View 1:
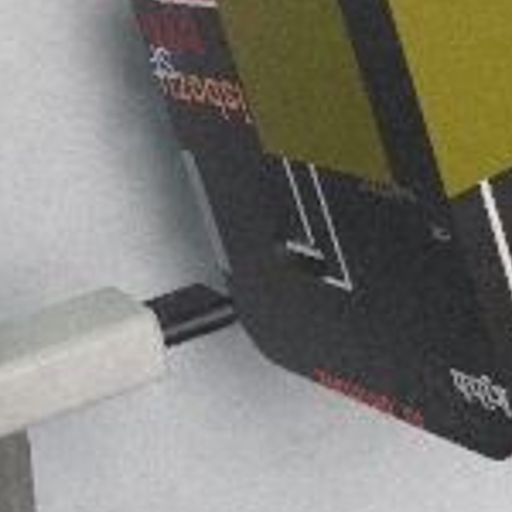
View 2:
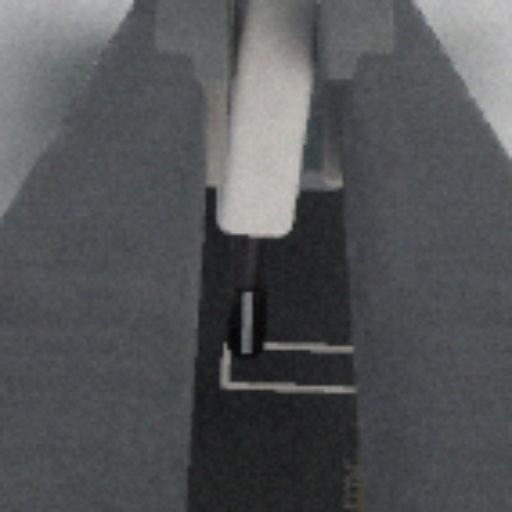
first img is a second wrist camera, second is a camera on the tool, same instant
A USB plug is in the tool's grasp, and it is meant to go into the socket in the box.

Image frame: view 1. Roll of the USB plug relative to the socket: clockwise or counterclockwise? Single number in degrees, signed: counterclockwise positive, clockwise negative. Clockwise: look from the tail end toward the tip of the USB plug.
2
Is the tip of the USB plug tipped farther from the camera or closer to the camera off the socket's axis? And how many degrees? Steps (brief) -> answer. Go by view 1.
Tip at (219, 302)
10 mm back along its center line: (107, 341)
If it were straight, that would be at (115, 353)
The difference has a component of 2.8 px farther from the camera
At about 3.73 px/mm, that's 2.8 / 3.73 = 0.8 mm
Its tail end leans asin(0.8 / 10) = 5° that way, so its tip points closer to the camera
Answer: closer, 5 degrees
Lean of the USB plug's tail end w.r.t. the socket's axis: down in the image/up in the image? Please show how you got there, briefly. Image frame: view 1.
Tip at (219, 302)
10 mm back along its center line: (107, 341)
If it were straight, that would be at (115, 353)
The difference has a component of 14.3 px up in the image
At about 12.32 px/mm, that's 14.3 / 12.32 = 1.2 mm
Its tail end leans asin(1.2 / 10) = 7° that way, so its tip points down in the image
Answer: up
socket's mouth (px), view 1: (298, 254)
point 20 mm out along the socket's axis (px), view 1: (95, 355)
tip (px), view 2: (245, 254)
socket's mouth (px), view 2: (247, 315)
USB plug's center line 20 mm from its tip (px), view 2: (270, 56)
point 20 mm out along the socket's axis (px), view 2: (250, 146)
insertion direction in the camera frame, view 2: [-0.02, 0.81, 0.59]
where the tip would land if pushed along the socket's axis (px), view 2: (243, 324)
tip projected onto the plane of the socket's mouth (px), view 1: (305, 259)
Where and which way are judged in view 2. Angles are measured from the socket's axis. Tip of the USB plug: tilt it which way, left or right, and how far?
5° to the right
